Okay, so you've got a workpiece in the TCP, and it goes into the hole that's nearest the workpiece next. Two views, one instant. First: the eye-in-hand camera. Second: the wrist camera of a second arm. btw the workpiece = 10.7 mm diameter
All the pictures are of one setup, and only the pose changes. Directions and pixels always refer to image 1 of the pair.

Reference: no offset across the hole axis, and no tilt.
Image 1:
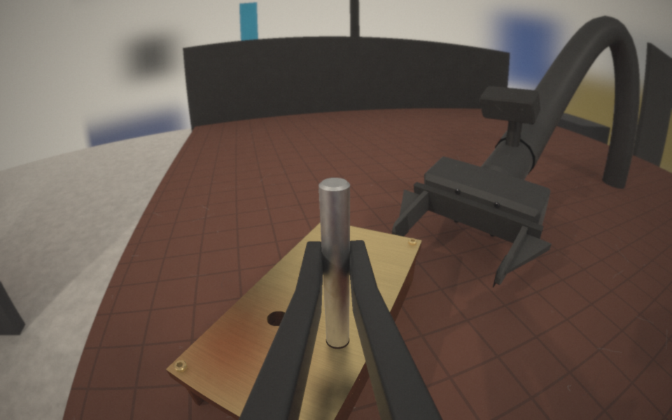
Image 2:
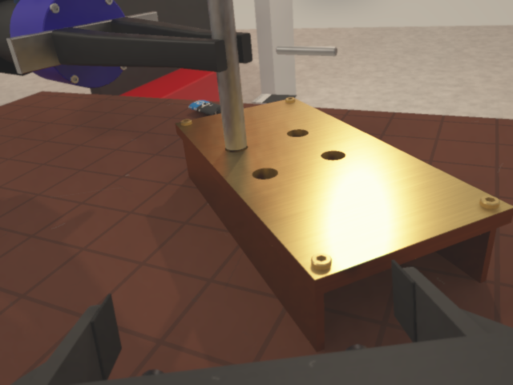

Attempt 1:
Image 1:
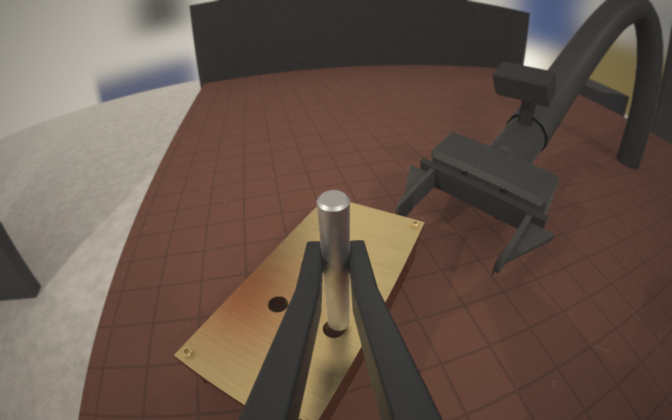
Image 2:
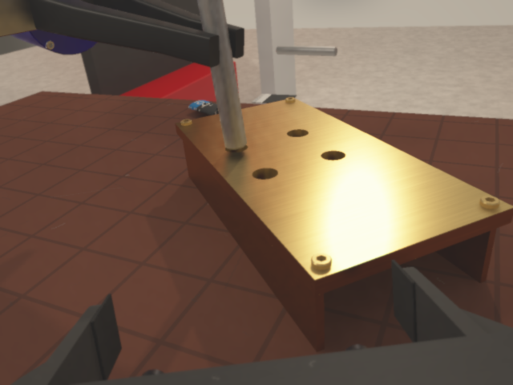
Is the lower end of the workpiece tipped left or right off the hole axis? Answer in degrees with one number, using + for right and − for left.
1
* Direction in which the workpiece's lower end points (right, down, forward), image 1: [0.03, 0.76, 0.65]
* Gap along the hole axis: 0.22 cm

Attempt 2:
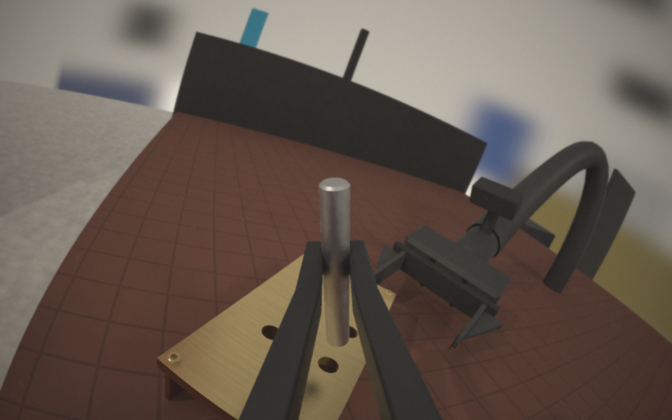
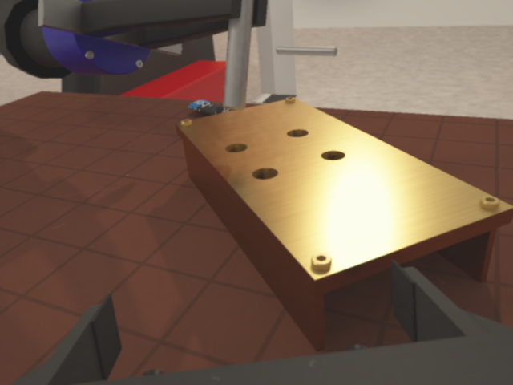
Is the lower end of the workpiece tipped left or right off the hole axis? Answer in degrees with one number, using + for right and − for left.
17
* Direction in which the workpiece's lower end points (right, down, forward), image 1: [0.02, 0.90, 0.44]
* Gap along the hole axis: 1.89 cm
